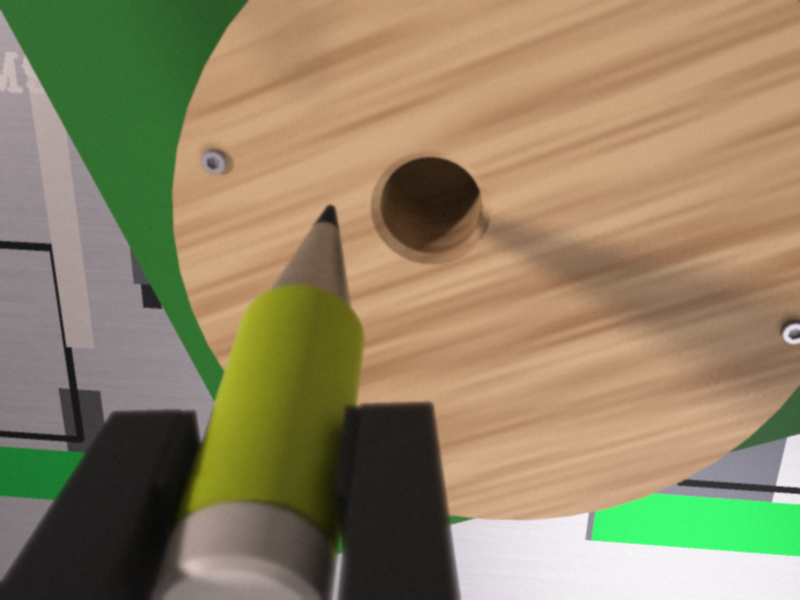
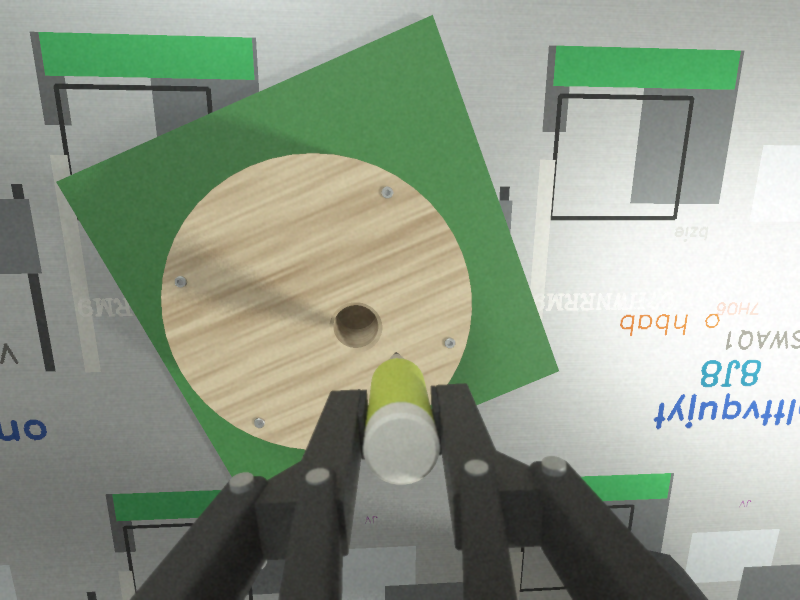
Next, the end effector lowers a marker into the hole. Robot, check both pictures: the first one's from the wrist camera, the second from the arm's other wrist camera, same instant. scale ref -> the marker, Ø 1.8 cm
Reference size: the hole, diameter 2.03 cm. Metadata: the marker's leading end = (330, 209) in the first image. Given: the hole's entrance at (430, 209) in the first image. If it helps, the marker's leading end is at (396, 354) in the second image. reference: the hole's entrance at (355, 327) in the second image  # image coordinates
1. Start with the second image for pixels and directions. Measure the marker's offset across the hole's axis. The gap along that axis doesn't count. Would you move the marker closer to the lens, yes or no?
Yes
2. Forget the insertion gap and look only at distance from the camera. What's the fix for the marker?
Move it toward the camera.
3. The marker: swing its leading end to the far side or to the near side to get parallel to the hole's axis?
near side
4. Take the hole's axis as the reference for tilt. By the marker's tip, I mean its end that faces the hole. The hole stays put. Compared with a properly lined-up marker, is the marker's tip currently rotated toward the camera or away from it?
The tip is rotated 7° away from the camera.
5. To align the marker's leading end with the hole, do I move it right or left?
left
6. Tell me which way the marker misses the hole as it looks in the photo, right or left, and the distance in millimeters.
Right, 16.5 millimeters
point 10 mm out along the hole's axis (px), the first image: (427, 228)
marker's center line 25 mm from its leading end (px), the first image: (314, 282)
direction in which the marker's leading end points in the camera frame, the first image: [0.04, -0.54, 0.84]
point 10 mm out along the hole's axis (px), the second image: (355, 335)
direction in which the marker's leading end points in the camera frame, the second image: [-0.02, -0.14, 0.99]
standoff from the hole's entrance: 18.3 mm
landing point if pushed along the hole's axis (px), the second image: (393, 339)
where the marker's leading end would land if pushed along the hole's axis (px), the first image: (345, 176)
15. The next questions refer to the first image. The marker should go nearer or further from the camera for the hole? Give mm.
Further, 1.4 mm.
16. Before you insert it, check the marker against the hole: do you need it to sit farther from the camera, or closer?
Farther
